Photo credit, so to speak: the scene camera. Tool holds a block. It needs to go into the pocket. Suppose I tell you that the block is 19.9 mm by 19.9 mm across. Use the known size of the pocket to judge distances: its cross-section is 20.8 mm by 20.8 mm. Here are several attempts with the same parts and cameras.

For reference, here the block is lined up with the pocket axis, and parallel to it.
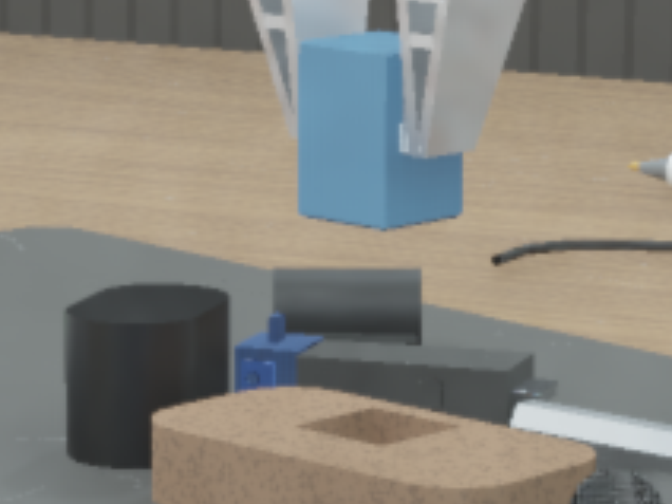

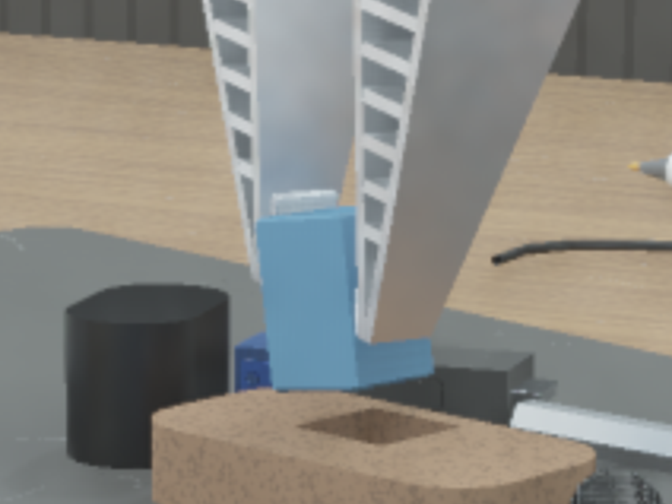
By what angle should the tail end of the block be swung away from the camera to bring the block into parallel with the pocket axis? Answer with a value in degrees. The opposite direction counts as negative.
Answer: -7
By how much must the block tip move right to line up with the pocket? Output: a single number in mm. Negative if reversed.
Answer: 4.2
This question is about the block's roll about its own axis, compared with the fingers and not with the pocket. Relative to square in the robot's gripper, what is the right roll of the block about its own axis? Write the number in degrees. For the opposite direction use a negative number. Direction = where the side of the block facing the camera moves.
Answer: 15
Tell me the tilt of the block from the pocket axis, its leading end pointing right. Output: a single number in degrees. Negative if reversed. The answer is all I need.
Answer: 6
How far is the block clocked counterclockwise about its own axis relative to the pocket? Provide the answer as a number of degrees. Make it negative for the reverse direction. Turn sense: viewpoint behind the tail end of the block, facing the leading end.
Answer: 1
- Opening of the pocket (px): (377, 426)
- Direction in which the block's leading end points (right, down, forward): [0.10, 0.99, 0.12]
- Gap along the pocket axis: 7.0 mm

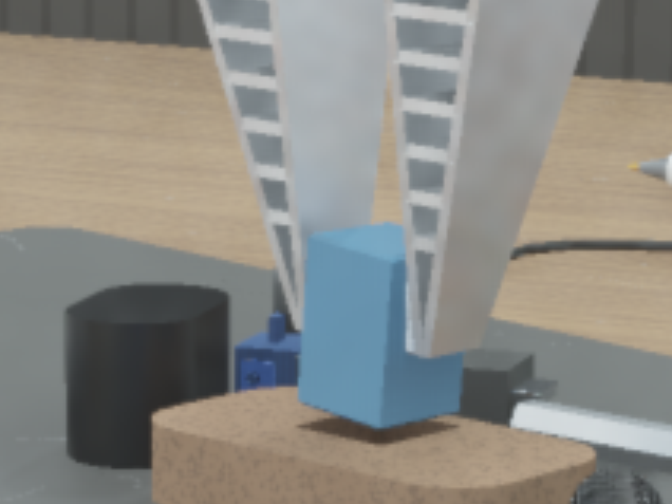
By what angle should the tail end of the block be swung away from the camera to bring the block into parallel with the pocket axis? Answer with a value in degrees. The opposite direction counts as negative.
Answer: 3
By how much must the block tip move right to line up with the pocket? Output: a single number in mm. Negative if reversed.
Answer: 0.0
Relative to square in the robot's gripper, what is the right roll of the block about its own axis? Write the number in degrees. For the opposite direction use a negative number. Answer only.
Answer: 0
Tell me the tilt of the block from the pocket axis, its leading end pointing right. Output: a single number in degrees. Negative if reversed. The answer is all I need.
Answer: -3
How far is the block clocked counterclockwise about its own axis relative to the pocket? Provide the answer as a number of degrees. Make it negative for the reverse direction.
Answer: -2
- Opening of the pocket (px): (377, 426)
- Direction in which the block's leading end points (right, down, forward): [-0.08, 0.96, 0.28]
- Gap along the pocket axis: 3.0 mm

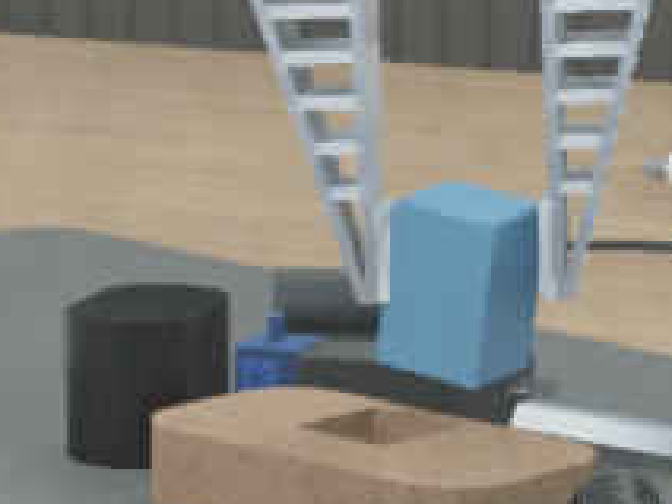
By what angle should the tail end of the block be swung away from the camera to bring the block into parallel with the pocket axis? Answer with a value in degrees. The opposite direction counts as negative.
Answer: 5
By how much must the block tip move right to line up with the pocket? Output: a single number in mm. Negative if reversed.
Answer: -12.9
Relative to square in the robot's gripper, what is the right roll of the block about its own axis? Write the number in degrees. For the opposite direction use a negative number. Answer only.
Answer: -25
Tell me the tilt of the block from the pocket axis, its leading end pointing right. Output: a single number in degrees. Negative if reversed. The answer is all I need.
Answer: -6
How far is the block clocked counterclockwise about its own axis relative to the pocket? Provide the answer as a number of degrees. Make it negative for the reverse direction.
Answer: 12
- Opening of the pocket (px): (377, 426)
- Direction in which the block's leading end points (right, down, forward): [-0.13, 0.94, 0.32]
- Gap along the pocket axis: 8.6 mm

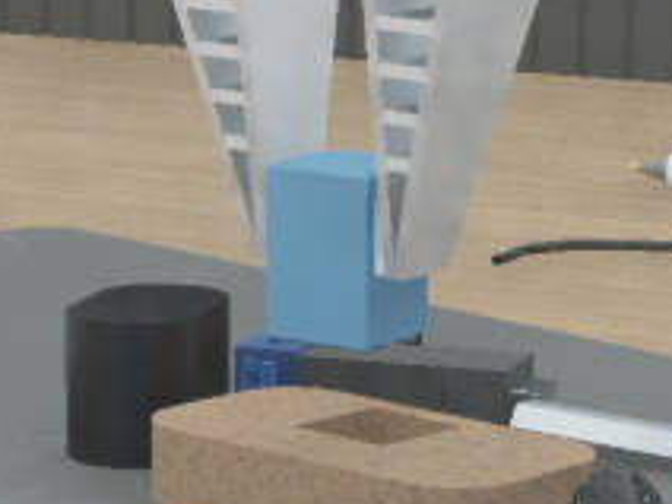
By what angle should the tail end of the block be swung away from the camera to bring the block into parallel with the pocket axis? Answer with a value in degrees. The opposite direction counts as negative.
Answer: 0
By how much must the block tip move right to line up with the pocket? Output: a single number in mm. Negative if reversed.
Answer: 5.4
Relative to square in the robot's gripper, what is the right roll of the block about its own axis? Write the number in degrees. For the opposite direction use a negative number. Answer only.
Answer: 6
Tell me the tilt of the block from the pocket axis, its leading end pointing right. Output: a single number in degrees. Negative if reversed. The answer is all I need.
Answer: 0
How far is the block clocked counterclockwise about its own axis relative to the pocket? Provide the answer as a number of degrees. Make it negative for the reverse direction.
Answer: 10
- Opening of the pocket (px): (377, 426)
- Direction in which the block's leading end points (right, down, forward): [-0.02, 0.97, 0.24]
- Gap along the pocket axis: 17.0 mm

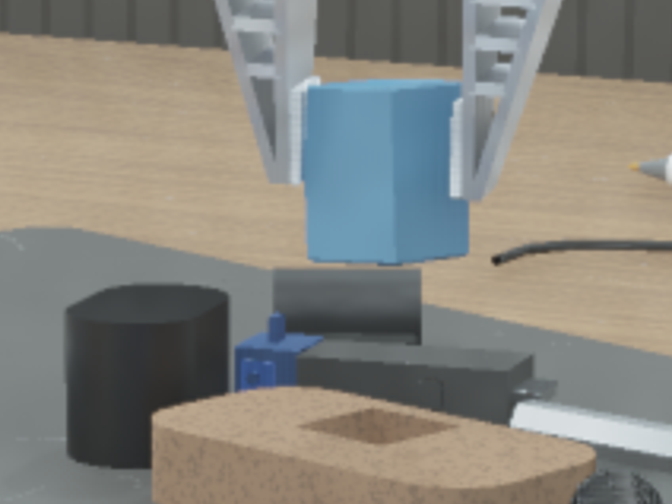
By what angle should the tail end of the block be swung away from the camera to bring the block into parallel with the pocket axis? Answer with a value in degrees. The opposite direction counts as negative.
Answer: -5
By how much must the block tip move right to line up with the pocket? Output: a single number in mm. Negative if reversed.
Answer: -1.6
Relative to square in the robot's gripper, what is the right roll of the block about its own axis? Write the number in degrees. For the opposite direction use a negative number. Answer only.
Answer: -27
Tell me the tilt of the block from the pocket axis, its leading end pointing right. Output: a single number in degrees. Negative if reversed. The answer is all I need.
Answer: 2
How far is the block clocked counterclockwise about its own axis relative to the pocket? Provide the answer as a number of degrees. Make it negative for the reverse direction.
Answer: 2
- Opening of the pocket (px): (377, 426)
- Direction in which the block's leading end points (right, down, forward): [0.02, 0.99, 0.15]
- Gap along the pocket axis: 29.2 mm
